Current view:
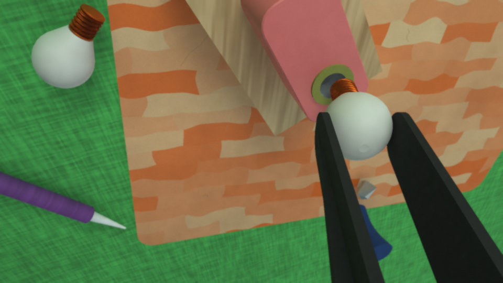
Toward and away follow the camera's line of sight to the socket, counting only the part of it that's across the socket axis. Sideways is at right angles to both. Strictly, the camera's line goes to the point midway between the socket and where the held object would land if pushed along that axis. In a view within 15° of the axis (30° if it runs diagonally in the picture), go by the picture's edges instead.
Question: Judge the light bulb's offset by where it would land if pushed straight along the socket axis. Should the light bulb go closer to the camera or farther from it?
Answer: Closer

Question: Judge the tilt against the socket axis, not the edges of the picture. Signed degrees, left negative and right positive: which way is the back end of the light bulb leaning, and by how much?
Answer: -12°

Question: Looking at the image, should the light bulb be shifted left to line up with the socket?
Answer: Yes

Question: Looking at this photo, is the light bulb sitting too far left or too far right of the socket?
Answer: It's sitting too far right.

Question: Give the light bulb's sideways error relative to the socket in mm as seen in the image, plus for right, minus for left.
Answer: +2.1 mm
